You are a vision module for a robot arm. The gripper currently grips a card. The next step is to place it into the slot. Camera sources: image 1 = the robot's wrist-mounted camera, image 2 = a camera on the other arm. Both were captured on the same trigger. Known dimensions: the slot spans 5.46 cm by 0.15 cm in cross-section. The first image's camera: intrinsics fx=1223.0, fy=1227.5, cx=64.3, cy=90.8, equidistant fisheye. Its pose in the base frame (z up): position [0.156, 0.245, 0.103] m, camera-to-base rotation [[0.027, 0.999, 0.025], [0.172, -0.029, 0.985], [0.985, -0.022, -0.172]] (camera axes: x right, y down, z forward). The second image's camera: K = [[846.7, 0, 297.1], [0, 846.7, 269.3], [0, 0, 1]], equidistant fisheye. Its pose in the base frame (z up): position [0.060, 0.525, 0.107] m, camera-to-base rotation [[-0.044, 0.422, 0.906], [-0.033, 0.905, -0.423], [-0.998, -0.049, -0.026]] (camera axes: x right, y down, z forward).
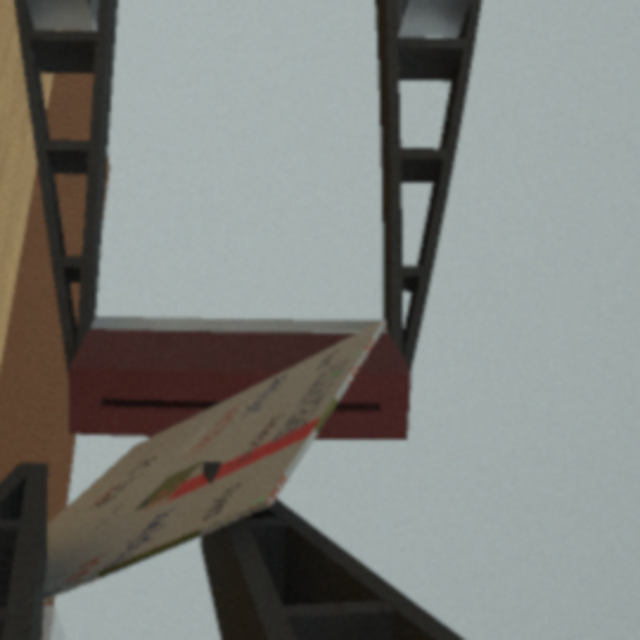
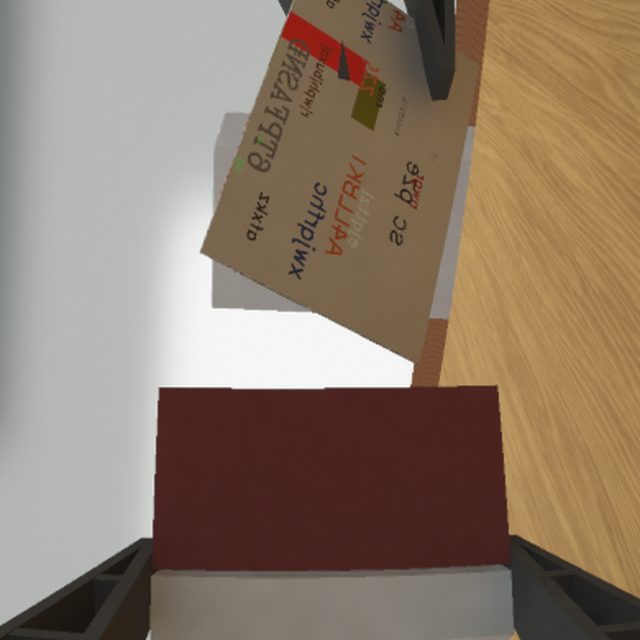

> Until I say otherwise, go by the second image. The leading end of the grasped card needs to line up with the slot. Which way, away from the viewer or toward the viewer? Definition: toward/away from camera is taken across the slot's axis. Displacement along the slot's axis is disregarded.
Away
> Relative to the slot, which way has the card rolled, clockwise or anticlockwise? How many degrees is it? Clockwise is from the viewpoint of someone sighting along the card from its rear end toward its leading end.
Anticlockwise, 31°
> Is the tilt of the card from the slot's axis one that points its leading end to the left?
Yes
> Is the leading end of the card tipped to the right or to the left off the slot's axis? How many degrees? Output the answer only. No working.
Left, 15°
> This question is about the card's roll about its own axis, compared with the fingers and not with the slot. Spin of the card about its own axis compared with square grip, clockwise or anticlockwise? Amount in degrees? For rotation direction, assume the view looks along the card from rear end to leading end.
Anticlockwise, 32°
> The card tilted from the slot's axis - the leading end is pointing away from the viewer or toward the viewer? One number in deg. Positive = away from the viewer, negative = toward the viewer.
-2
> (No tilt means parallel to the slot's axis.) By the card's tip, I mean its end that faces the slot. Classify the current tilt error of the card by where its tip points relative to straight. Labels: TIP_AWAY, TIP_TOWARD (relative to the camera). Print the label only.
TIP_TOWARD
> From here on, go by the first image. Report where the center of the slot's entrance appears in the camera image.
[239, 406]
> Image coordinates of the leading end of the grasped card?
[255, 388]
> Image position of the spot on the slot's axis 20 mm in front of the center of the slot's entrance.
[240, 437]
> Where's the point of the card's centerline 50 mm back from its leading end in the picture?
[169, 483]
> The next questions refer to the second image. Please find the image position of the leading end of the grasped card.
[315, 312]
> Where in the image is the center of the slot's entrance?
[328, 397]
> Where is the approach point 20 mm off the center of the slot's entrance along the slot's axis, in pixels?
[326, 306]
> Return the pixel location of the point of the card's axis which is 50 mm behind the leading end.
[370, 118]
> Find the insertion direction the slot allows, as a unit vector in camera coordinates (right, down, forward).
[0.01, 0.91, -0.42]
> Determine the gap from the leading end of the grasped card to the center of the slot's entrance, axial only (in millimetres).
15 mm
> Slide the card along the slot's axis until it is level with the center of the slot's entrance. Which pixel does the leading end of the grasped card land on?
[316, 386]
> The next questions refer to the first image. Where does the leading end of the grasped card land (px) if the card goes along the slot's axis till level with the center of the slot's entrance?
[254, 367]
